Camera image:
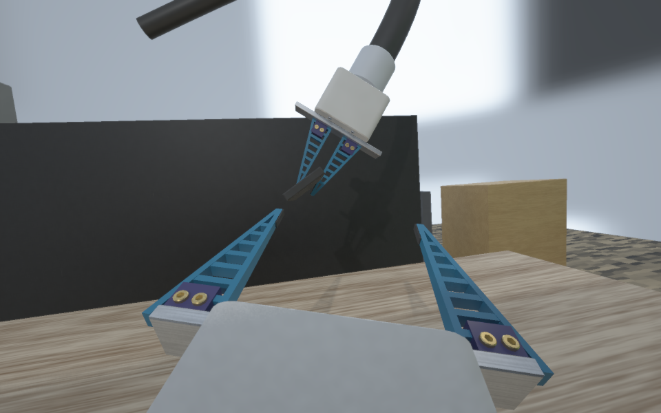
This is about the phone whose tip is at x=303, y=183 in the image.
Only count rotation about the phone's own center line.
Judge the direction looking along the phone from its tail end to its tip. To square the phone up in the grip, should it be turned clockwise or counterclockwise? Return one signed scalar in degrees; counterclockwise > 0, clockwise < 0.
-24
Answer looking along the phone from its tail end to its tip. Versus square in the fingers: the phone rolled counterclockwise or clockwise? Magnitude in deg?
Counterclockwise, 24°
